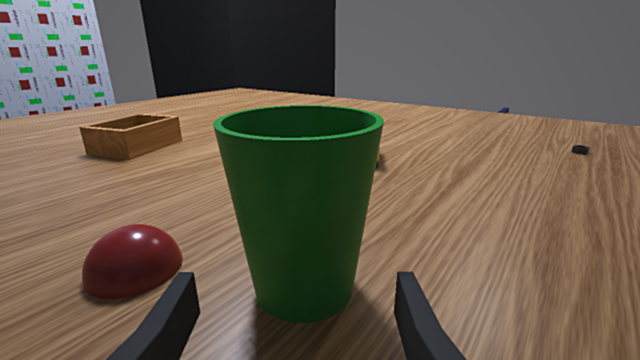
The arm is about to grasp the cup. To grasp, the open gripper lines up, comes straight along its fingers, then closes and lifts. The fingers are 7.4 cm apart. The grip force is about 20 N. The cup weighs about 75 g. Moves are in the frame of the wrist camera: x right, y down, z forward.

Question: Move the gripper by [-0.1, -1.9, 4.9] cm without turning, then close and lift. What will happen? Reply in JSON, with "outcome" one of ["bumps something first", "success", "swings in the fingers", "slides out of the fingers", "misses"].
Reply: {"outcome": "success"}
